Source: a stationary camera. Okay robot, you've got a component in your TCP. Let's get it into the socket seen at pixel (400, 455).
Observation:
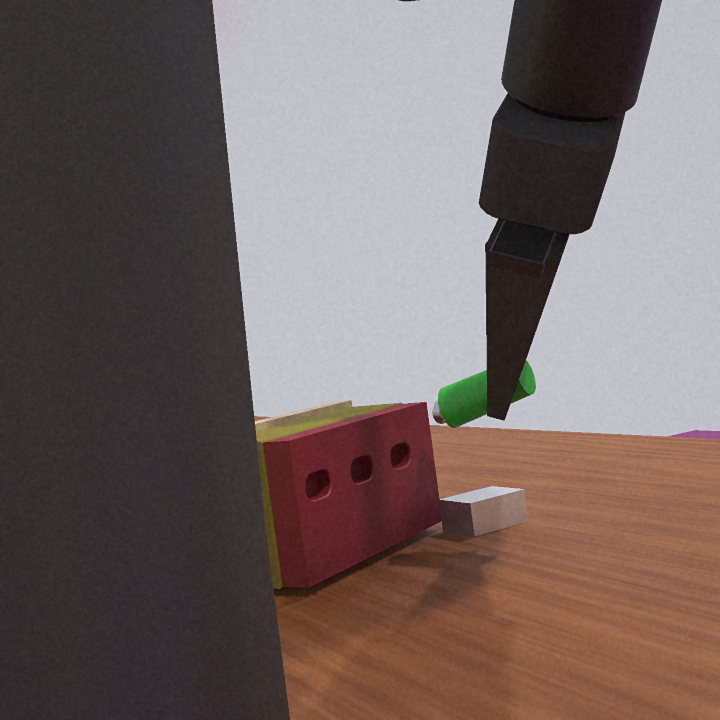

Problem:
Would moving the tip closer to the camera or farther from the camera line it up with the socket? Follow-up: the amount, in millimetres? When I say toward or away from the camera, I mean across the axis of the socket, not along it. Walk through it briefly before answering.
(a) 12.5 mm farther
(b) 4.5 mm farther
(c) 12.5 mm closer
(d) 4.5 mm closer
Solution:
Tip at [437, 412], socket at [400, 455]
Gap along the axis ≈ 11.9 mm
Pushed straight in, it lands at [413, 414]
Its miss has a component of 15.0 px farther from the camera
Scale that way ≈ 1.2 px/mm
Offset = 15.0 / 1.2 = 12.5 mm
So: c
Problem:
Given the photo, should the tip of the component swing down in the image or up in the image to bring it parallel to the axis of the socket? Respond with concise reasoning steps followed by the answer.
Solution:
Tip at [437, 412]
30 mm back along its center line: [499, 386]
If it were straight, that would be at [503, 407]
The difference has a component of 20.9 px up in the image
At about 2.47 px/mm, that's 20.9 / 2.47 = 8.5 mm
Its tail end leans asin(8.5 / 30) = 16° that way, so its tip points down in the image
So: Up
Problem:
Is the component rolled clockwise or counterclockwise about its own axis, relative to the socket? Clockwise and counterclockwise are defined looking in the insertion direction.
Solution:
Counterclockwise
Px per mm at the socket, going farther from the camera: 1.2
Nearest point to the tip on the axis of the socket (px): [426, 454]
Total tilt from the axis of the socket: 16°
